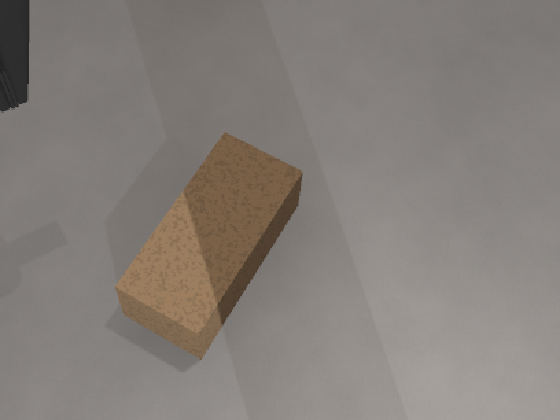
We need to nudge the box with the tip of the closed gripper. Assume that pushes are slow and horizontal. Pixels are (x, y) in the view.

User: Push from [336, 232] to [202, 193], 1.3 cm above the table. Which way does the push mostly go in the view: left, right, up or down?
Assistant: left

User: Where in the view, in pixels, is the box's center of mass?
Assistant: [213, 243]

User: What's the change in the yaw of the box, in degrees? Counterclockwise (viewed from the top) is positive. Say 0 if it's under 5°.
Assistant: 50
